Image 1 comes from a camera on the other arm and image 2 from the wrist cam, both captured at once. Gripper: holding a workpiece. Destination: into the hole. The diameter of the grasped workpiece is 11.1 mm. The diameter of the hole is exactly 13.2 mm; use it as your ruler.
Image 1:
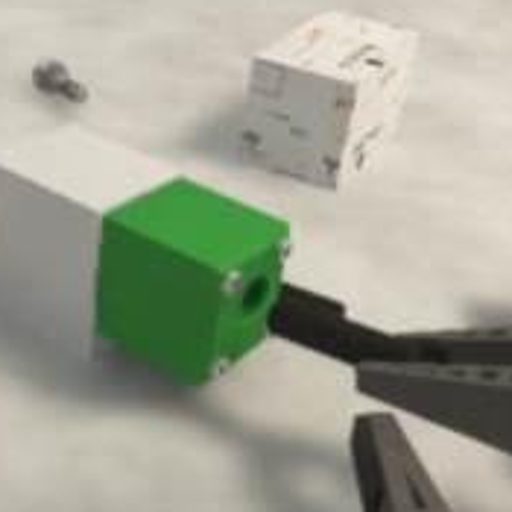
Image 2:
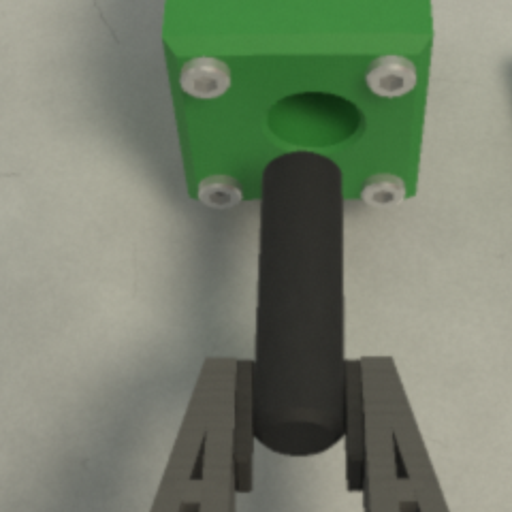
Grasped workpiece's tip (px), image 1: (275, 314)
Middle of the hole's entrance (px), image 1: (253, 300)
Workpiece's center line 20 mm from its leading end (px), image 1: (339, 338)
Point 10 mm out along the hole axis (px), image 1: (283, 314)
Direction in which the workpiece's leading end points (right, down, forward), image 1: [-0.78, -0.37, 0.50]
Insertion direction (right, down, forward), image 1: [-0.78, -0.45, 0.44]
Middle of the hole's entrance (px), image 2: (313, 124)
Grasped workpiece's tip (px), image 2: (302, 172)
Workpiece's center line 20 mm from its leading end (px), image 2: (300, 290)
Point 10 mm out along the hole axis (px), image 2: (313, 182)
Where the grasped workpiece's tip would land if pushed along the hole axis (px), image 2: (302, 124)
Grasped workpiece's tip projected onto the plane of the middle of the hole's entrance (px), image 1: (250, 302)
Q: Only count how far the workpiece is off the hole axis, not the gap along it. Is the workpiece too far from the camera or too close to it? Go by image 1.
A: Too close to the camera, by 1.3 mm.
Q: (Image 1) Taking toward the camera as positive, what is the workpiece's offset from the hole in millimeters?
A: 1.3 mm
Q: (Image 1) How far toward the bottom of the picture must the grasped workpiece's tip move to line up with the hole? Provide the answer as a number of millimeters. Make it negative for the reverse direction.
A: -0.9
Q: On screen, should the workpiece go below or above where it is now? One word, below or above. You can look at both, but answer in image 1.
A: above
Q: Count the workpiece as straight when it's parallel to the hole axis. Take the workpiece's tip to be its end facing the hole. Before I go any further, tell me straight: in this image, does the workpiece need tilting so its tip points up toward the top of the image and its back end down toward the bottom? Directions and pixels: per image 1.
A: Yes
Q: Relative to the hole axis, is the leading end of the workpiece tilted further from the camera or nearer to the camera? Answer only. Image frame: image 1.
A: Further
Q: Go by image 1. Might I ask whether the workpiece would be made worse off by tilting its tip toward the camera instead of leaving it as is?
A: No
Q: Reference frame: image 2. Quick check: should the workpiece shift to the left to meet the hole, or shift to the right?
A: It should shift to the right.
